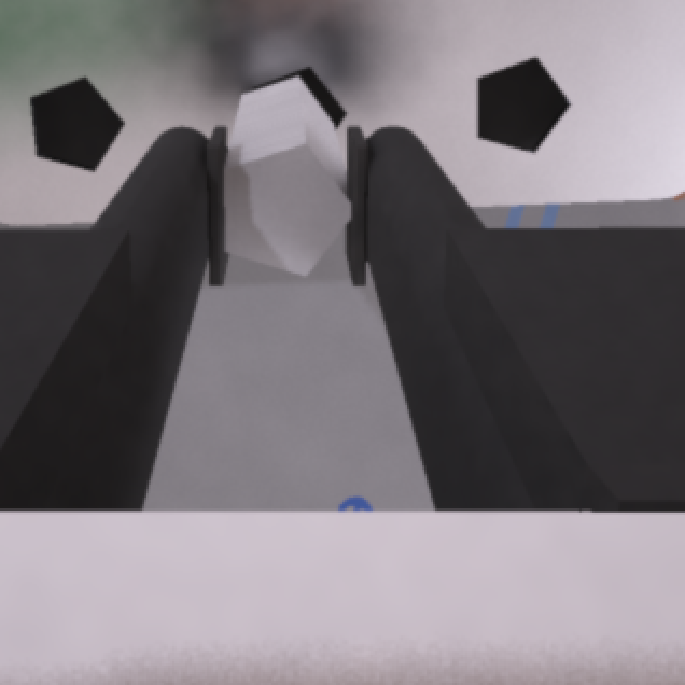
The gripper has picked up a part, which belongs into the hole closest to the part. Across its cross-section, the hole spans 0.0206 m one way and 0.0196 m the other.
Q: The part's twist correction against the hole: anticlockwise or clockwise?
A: The twist correction is anticlockwise.

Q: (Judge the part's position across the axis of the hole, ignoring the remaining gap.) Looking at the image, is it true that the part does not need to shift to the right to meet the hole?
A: No

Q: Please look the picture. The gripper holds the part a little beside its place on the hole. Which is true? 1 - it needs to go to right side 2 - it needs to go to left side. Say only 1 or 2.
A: 1
